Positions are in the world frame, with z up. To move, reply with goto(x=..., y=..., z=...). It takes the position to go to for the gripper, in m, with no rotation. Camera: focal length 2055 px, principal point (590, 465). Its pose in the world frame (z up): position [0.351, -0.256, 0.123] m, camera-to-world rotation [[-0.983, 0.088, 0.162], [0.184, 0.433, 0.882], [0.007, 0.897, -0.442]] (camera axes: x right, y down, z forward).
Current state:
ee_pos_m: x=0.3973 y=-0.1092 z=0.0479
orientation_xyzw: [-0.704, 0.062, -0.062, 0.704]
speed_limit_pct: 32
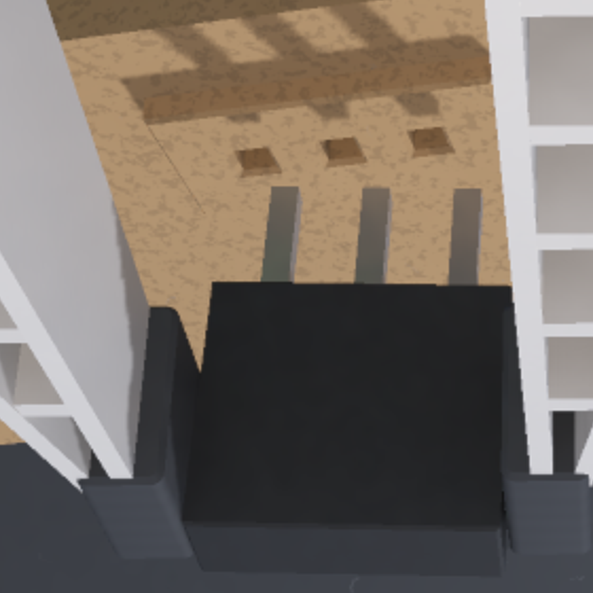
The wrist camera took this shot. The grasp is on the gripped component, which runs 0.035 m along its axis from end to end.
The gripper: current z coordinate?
0.0479 m
